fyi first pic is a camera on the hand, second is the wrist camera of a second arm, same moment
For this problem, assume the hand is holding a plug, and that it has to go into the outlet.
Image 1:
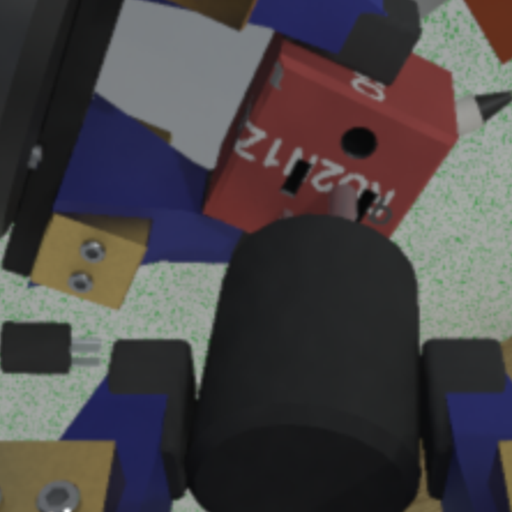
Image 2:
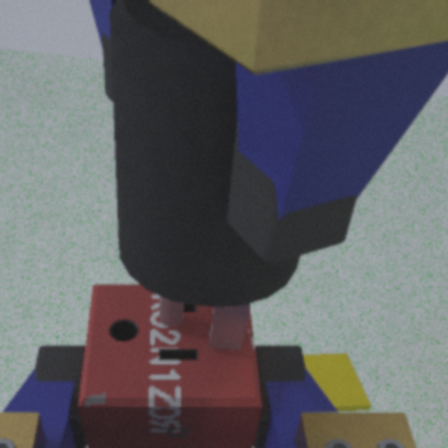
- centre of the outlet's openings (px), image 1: [342, 170]
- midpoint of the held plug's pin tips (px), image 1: [326, 216]
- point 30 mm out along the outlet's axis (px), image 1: [334, 284]
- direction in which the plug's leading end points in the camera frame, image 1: [0.08, -0.73, 0.68]
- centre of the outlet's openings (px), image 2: [152, 330]
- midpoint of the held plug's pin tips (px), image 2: [199, 322]
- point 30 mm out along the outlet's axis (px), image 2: [148, 206]
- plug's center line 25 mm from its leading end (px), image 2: [211, 221]
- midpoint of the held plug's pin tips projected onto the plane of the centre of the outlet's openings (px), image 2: [199, 323]
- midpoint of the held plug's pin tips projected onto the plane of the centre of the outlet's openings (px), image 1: [326, 215]
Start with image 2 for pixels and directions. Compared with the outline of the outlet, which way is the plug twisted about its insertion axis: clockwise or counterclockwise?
It's twisted clockwise.
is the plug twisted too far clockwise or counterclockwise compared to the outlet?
clockwise
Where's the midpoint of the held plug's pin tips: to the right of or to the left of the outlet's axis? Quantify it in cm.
0.9 cm right
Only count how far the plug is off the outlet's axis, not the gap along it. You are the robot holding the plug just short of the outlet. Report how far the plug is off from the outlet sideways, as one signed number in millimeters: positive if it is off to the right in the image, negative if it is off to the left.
+9 mm
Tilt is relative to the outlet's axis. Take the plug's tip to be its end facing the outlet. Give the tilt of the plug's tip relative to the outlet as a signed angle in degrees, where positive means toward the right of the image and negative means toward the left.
-2°
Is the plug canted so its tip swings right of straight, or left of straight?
Left
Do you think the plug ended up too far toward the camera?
No
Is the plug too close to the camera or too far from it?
Too far
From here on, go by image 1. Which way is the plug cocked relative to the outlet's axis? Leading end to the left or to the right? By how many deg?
0°
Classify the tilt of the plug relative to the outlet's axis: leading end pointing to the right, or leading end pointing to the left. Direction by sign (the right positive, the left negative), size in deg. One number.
0
